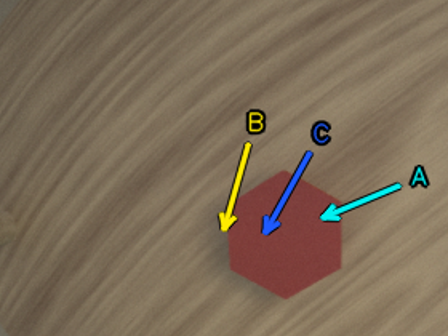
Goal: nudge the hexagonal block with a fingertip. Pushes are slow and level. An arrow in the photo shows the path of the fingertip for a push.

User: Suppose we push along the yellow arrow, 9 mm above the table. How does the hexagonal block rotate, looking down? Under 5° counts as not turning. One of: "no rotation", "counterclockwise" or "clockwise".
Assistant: counterclockwise
